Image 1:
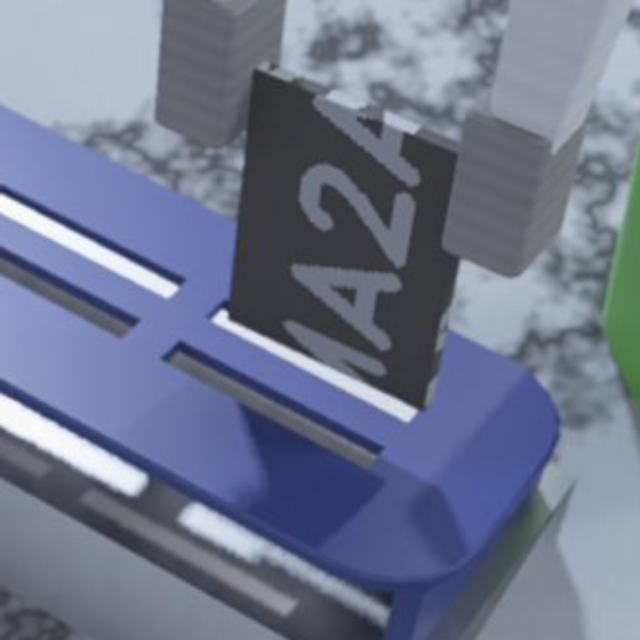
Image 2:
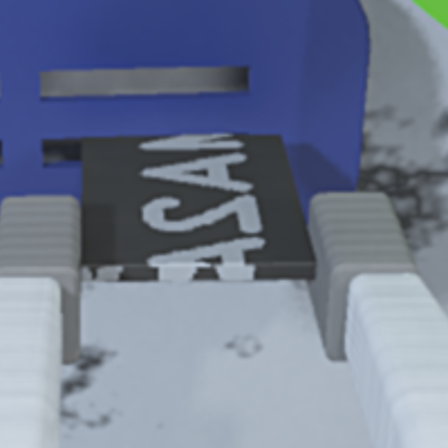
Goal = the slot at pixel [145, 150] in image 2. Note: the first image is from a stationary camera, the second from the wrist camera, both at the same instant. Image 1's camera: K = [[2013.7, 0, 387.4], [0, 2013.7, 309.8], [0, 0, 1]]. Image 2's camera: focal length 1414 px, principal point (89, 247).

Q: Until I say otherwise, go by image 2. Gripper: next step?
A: Swing the held SD card's tail end 3° right, pivoting on its leading end. Move the held SD card 0.46 cm left and 0.27 cm farther from the camera. Then push it straight in.
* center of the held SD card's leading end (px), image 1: (328, 361)
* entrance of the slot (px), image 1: (271, 402)
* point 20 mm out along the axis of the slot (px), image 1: (298, 259)
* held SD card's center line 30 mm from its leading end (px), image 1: (363, 126)
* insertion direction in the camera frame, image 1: [-0.17, 0.75, 0.64]
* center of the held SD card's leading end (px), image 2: (181, 142)
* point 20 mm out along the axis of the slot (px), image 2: (159, 224)
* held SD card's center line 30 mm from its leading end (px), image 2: (197, 263)
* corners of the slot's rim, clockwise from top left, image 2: (41, 138), (248, 133), (247, 162), (42, 168)
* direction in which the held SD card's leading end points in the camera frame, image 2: [0.00, -0.48, 0.88]
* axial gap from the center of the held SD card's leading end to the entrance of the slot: 0.57 cm
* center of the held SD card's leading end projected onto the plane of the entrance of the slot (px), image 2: (176, 123)
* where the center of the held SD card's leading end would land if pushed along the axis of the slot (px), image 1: (319, 401)
